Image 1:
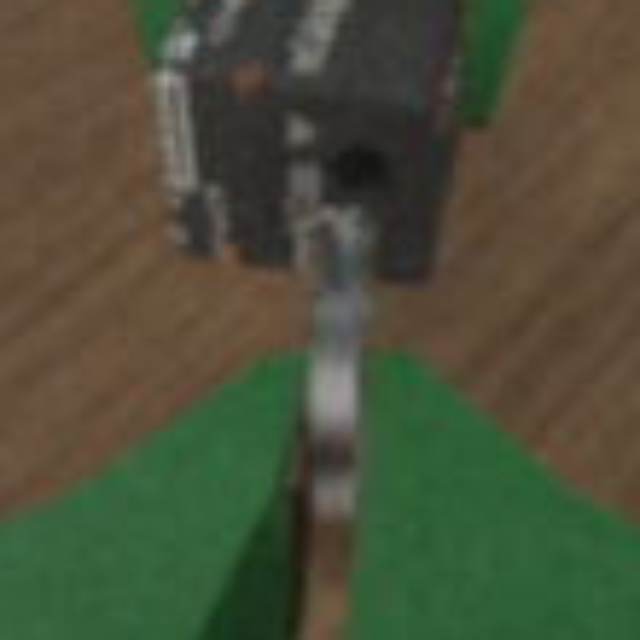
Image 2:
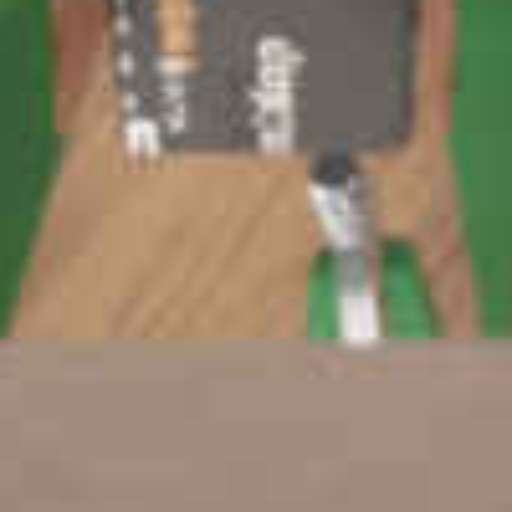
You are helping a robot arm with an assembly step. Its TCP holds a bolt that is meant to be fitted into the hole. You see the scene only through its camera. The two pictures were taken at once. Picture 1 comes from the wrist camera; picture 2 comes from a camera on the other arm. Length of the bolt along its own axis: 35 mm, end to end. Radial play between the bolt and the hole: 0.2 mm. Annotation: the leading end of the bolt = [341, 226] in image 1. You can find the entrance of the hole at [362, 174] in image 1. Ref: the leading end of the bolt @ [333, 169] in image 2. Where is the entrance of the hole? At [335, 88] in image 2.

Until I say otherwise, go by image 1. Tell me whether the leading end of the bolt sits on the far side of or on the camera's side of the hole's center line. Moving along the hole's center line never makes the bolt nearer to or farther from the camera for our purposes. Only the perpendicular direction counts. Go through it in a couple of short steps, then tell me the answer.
Image 1: tip at [341, 226], hole at [362, 174]
Image 2: tip at [333, 169], hole at [335, 88]
Let g be the gap along the axis, d the offset away from image 1's camera, and s the offset to the right in image 1
s ≈ -0.5 mm
In image 1 it looks 5.3 mm out along the axis: 0.68 g + 0.74 d = 5.3
In image 2 it looks 8.5 mm out along the axis: 0.75 g - 0.64 d - 0.16 s = 8.5
Solving: g = 9.7 mm, d = -1.8 mm
Final answer: Camera's side
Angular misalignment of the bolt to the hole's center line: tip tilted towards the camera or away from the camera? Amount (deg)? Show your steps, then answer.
If it were straight, the bolt would be seen about 45° from end-on
It's seen about 55° from end-on
Its rear end leans 55 - 45 = 10° away from the camera, so its tip points towards the camera
Final answer: Towards, 10 degrees
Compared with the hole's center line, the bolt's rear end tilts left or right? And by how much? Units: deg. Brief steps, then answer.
Tip at [341, 226]
30 mm back along its center line: [339, 519]
If it were straight, that would be at [268, 478]
The difference has a component of 81.2 px right
At about 12.22 px/mm, that's 81.2 / 12.22 = 6.6 mm
Its rear end leans asin(6.6 / 30) = 13° that way, so its tip points left
Final answer: Right, 13 degrees
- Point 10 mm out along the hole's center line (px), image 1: [342, 242]
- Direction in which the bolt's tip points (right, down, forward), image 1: [-0.02, -0.84, 0.54]
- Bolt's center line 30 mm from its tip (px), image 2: [375, 308]
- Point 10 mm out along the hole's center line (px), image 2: [334, 159]
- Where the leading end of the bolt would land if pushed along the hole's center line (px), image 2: [334, 100]
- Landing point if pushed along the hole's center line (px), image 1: [360, 160]
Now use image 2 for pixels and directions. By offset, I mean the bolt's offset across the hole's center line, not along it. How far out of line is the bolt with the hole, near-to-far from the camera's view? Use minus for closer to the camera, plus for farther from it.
-1.8 mm
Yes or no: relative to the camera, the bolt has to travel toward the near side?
No
